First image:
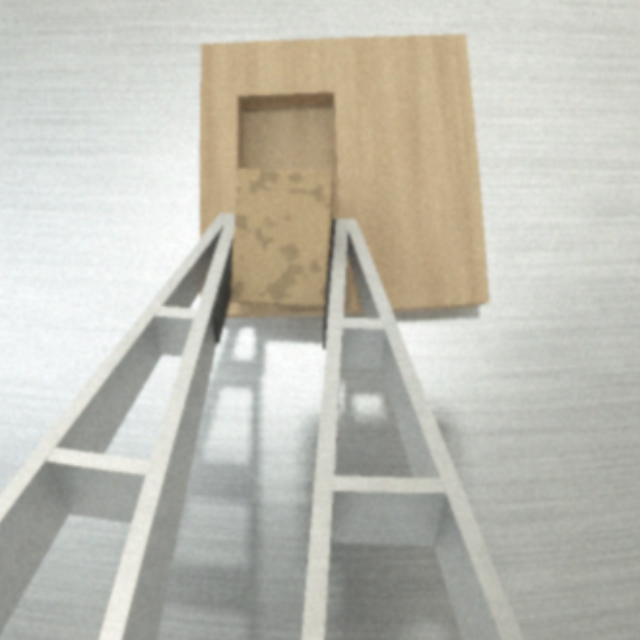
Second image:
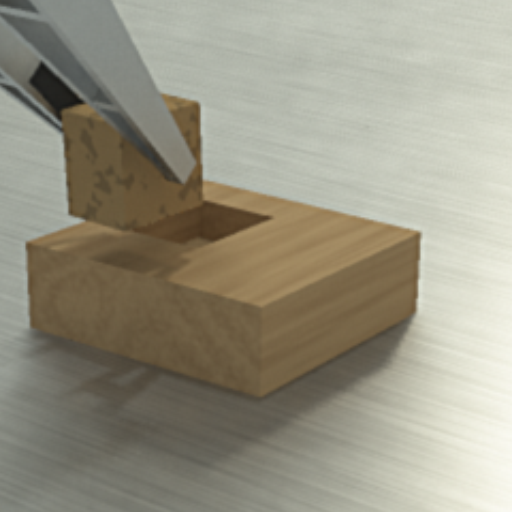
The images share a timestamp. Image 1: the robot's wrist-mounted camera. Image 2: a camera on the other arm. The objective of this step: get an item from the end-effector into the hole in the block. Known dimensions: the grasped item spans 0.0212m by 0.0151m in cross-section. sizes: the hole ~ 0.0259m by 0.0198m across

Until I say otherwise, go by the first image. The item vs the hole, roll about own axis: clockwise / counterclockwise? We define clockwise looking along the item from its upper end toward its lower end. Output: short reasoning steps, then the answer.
Across its lower end, its midline runs from (250, 247) to (332, 251)
Matched to the hole, that would run from (250, 251) to (332, 248)
So it's rolled about 5° clockwise
=> Clockwise
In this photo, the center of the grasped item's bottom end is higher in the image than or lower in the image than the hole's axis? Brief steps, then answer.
Lower end at (291, 250), hole at (287, 155)
Gap along the axis ≈ 7.6 mm
Pushed straight in, it lands at (293, 255)
Its miss has a component of 100.1 px down in the image
Scale that way ≈ 5.0 px/mm
Offset = 100.1 / 5.0 = 20.0 mm
=> Lower
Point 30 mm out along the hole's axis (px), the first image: (274, 107)
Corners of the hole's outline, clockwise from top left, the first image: (237, 95), (334, 91), (339, 217), (238, 221)
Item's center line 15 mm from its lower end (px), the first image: (284, 240)
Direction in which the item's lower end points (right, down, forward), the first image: [0.00, 0.24, 0.97]
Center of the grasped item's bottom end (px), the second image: (137, 210)
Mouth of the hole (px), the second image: (198, 222)
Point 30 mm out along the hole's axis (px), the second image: (198, 77)
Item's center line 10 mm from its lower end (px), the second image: (134, 160)
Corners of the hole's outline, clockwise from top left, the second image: (119, 227), (199, 198), (275, 217), (198, 248)
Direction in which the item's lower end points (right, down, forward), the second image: [-0.04, 0.90, 0.43]
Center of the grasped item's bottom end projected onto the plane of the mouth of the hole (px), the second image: (137, 247)
